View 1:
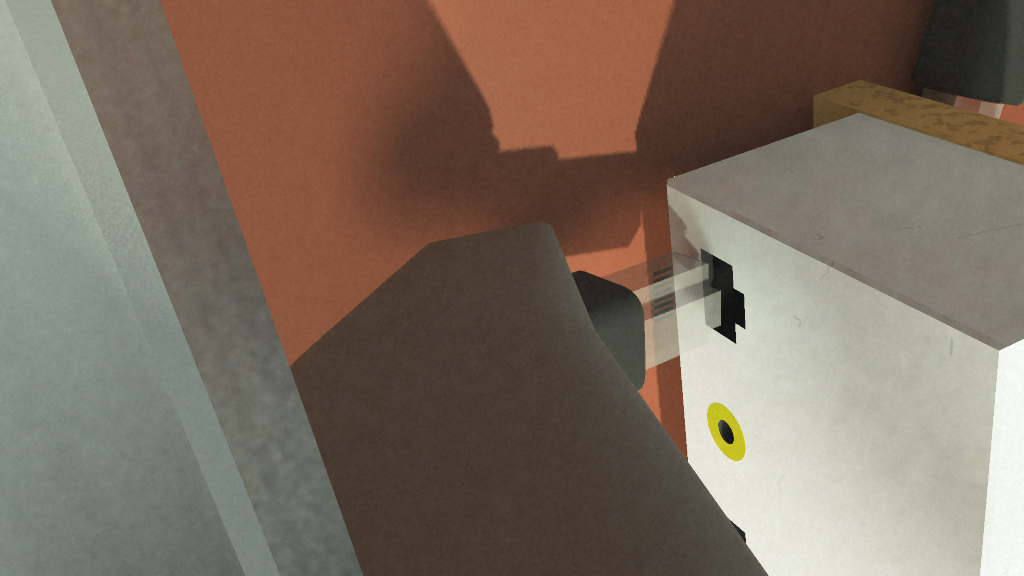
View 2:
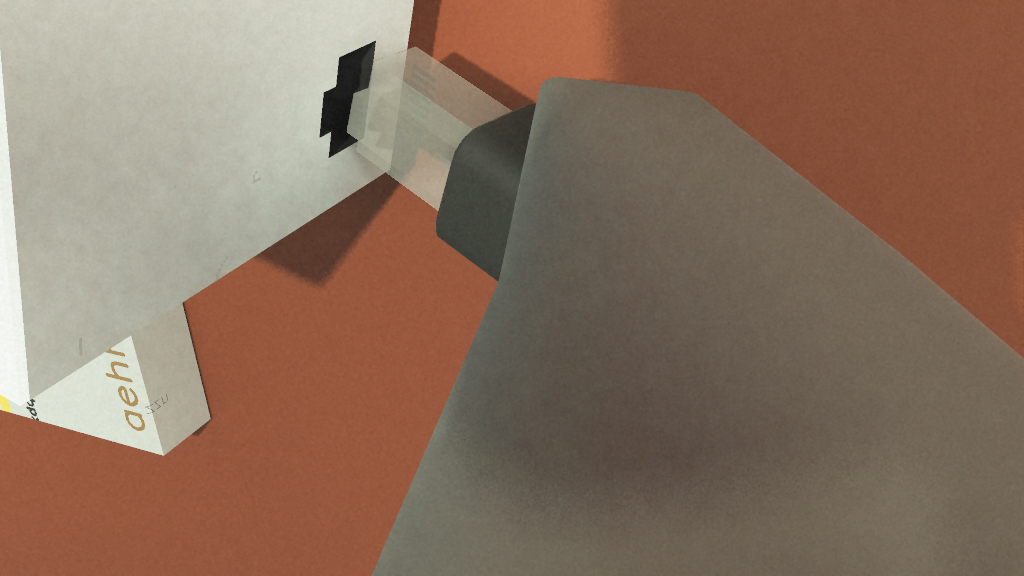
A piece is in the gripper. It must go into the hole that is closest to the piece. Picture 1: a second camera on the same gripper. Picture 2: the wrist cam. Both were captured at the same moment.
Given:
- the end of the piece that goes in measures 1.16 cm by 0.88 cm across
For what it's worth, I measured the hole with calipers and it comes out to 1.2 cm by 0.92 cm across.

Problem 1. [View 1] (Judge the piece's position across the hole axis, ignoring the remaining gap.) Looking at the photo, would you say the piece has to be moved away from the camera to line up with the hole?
No

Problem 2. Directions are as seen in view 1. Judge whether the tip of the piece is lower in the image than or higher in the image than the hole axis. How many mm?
Higher, 1.3 mm

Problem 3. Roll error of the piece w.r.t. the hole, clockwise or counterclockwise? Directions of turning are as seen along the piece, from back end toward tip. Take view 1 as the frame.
Counterclockwise

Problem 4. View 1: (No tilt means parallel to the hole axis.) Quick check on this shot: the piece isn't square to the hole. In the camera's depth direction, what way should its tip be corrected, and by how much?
Toward the camera, 12.1°
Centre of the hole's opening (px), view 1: (718, 296)
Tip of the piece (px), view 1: (692, 296)
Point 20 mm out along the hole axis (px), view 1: (592, 346)
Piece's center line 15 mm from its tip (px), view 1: (609, 328)
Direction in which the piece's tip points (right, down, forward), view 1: [0.80, -0.28, 0.53]
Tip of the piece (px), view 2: (384, 98)
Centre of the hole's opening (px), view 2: (352, 99)
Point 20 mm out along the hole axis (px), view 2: (511, 166)
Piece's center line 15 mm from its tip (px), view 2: (484, 168)
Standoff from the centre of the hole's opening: 2.4 mm
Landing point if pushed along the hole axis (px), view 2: (365, 90)
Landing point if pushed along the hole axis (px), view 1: (706, 290)

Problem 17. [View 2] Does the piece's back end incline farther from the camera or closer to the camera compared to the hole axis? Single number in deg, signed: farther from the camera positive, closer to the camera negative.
-5.5

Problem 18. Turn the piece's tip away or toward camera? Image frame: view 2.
toward

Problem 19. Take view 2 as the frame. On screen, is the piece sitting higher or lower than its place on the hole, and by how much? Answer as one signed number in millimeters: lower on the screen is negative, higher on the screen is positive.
+1.5 mm

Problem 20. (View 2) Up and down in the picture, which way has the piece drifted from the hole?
Up
